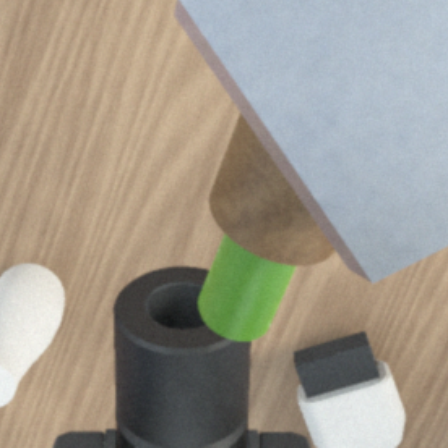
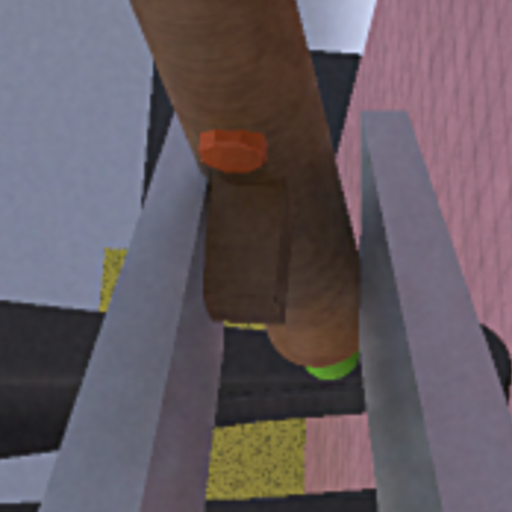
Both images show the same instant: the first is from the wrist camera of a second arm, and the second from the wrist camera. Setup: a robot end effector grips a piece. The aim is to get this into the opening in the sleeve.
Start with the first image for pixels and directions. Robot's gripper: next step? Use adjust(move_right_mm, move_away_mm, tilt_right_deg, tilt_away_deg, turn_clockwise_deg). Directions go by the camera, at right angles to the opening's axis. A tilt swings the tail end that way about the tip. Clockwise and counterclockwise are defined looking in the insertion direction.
adjust(-4.6, 13.6, -16, 6, 0)
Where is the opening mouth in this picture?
[182, 304]
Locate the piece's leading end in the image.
[233, 313]
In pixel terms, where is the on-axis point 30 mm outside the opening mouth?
[184, 28]
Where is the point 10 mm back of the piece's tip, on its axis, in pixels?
[270, 224]
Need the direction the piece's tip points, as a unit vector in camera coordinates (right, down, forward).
[-0.28, 0.85, 0.45]
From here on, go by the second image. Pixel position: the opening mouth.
[450, 363]
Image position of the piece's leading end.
[330, 351]
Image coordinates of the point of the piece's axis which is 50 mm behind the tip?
[261, 141]
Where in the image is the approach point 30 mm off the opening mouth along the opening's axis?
[461, 186]
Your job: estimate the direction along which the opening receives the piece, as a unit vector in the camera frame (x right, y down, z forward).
[0.03, 0.72, 0.70]
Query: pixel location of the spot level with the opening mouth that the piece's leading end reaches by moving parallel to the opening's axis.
[332, 402]
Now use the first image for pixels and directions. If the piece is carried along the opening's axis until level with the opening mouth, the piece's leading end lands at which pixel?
[230, 403]
